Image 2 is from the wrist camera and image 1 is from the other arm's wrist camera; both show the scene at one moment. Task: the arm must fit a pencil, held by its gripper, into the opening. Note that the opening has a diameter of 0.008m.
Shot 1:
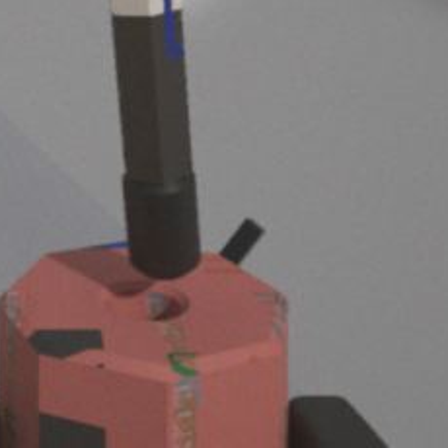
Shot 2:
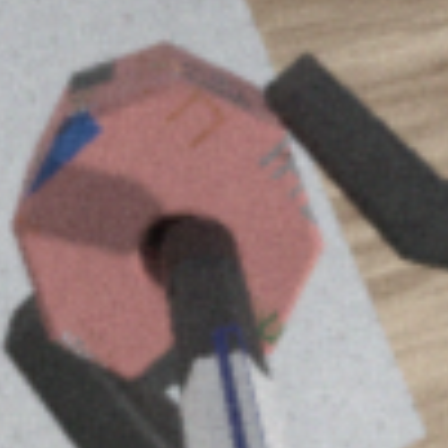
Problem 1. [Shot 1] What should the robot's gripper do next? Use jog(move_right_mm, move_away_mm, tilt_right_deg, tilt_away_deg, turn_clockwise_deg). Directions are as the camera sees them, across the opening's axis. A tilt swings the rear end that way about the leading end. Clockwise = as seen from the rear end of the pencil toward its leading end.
jog(-2.2, -0.3, 4, 10, 0)
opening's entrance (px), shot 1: [143, 299]
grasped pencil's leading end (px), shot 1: [165, 265]
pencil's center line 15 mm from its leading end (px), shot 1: [154, 129]
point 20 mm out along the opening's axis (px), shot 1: [144, 108]
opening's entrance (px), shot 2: [179, 254]
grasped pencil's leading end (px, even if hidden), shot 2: [198, 248]
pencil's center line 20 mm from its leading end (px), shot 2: [217, 346]
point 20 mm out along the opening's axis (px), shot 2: [188, 308]
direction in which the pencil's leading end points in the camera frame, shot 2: [-0.02, -0.20, 0.98]
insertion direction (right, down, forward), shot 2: [0.01, -0.02, 1.00]
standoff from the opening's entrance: 4 mm
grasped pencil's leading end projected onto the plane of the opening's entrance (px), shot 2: [196, 239]
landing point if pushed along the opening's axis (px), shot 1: [165, 300]
